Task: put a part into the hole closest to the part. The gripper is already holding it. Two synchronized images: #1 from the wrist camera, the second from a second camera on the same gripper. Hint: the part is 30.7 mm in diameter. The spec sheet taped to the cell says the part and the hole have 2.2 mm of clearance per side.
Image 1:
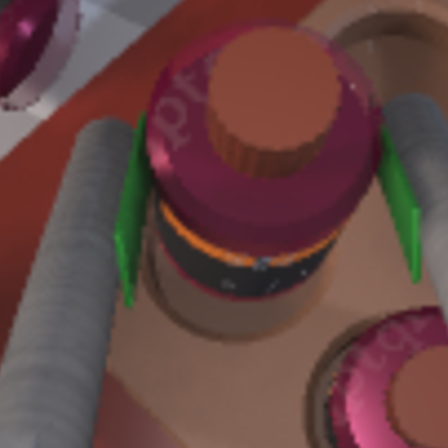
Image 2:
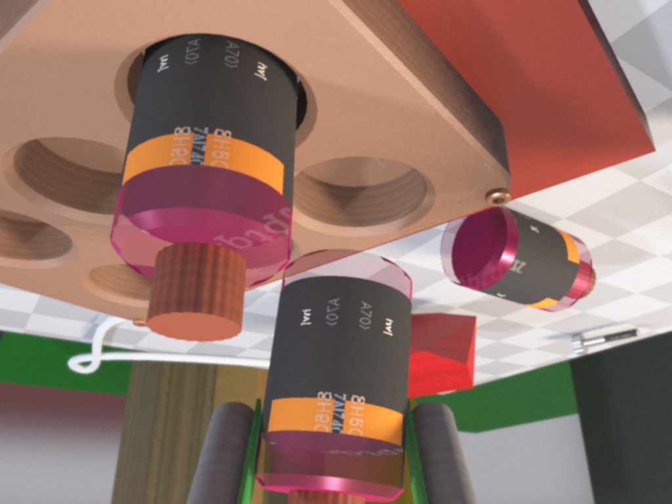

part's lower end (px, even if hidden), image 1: (245, 216)
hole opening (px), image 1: (236, 241)
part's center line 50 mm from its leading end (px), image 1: (267, 118)
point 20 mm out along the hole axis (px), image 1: (230, 217)
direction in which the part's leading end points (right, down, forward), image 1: [-0.13, 0.36, 0.93]
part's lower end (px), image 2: (348, 273)
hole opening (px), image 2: (357, 201)
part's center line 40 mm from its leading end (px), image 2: (331, 448)
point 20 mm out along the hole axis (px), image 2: (359, 273)
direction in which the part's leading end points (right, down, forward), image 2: [0.09, -0.90, 0.43]
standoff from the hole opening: 20.1 mm
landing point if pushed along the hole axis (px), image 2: (347, 201)
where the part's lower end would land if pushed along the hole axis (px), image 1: (249, 240)

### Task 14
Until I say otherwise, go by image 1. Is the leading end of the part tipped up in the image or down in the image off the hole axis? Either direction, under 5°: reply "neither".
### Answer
neither

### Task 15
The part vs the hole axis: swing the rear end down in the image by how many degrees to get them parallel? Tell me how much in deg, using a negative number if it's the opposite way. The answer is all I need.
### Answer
1

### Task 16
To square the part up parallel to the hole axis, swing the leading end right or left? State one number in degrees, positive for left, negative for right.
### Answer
-6

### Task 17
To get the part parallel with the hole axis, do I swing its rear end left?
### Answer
yes
